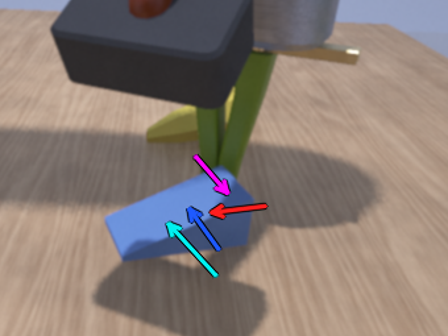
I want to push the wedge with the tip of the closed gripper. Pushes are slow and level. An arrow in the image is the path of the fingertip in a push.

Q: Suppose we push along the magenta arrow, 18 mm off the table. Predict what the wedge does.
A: It slides, and turns clockwise by about 30° (seen from above).
